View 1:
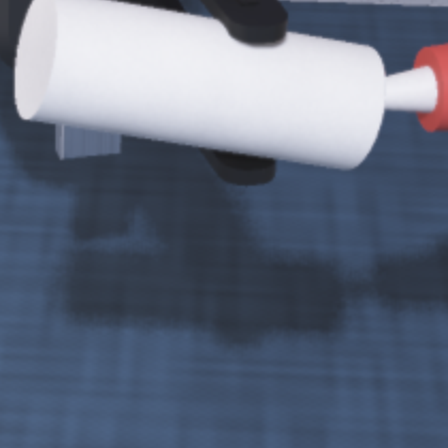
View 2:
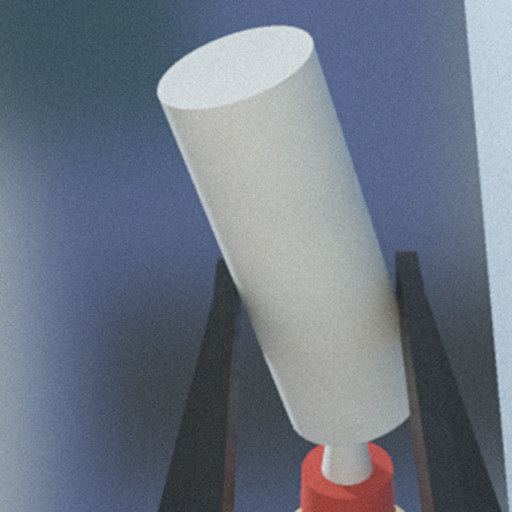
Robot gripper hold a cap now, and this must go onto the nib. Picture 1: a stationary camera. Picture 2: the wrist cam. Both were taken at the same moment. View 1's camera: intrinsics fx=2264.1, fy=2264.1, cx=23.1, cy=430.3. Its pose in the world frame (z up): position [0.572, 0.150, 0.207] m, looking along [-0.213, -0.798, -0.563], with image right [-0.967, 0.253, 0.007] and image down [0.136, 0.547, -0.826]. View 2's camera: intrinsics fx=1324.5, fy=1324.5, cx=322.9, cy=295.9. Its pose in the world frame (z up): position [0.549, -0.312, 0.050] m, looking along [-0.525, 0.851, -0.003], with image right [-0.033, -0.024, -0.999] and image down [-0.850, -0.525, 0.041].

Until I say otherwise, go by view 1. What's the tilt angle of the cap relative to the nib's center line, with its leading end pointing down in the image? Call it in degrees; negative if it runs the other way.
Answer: 14
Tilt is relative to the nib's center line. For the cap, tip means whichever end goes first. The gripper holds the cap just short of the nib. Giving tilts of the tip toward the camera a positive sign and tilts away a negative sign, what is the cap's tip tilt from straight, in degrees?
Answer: -6°
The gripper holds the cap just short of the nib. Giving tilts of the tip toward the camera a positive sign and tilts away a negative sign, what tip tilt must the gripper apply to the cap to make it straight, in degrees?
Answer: +6°
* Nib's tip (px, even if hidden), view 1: (372,94)
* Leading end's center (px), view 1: (357,108)
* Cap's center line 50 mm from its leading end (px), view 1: (66,59)
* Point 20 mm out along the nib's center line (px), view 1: (253,106)
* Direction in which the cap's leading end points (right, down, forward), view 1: [0.95, 0.11, 0.31]
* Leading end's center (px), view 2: (356,399)
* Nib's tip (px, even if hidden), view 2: (345,418)
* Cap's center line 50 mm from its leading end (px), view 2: (247,101)
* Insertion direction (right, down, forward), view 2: [0.03, 0.83, 0.55]
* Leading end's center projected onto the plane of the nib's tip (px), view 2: (357,413)
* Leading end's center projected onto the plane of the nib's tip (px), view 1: (372,106)
